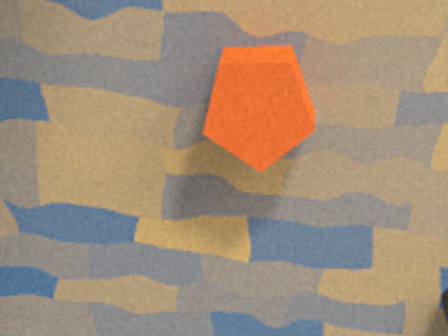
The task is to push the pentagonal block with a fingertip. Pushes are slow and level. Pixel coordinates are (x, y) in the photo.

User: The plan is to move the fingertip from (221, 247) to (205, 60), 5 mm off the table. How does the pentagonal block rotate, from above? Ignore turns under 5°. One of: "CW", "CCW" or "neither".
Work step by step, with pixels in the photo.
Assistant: In the photo, it goes mostly up.
The center of mass is at (259, 104). Projected to the push's height, it's at (259, 99).
The push's line passes left of the center of mass.
Pushing up, left of the center of mass, turns it clockwise.
Answer: CW
